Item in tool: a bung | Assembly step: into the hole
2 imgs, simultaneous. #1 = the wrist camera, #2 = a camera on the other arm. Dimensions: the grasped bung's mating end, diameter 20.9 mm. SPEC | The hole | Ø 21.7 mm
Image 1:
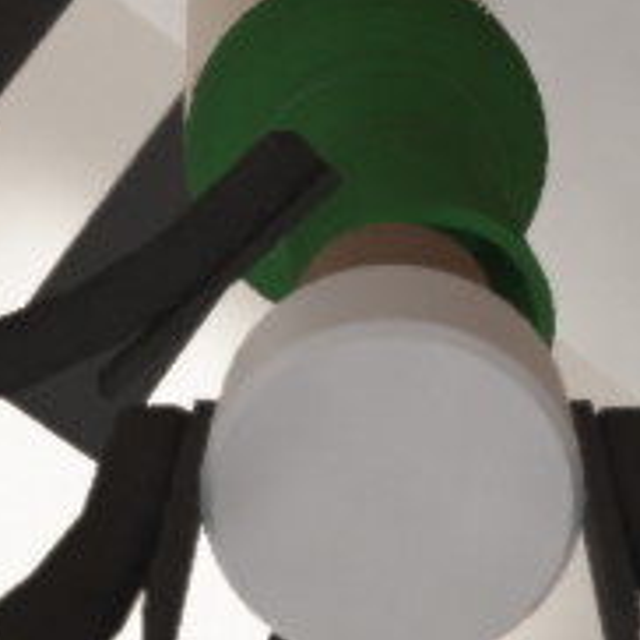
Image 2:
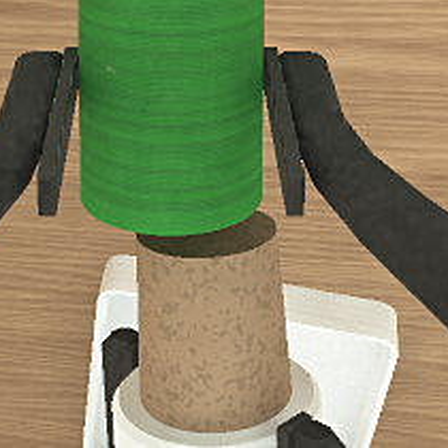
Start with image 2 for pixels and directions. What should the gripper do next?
Swing the bung's tail end 4° to the left and 5° further from the camera, pivoting on its tip. Shift the bung 4.9 mm to the left and 1.0 mm further from the camera. Then guide it straight in.
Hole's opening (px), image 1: (428, 329)
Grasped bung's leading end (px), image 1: (393, 321)
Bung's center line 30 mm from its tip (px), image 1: (392, 466)
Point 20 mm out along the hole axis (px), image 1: (457, 413)
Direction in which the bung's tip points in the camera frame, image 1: [0.00, -0.28, 0.96]
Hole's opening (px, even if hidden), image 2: (171, 192)
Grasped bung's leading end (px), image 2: (206, 229)
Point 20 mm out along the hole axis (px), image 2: (171, 325)
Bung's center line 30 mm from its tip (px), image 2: (218, 437)
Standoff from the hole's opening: 4.9 mm
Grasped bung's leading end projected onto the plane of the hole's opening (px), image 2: (206, 195)
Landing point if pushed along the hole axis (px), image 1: (388, 302)
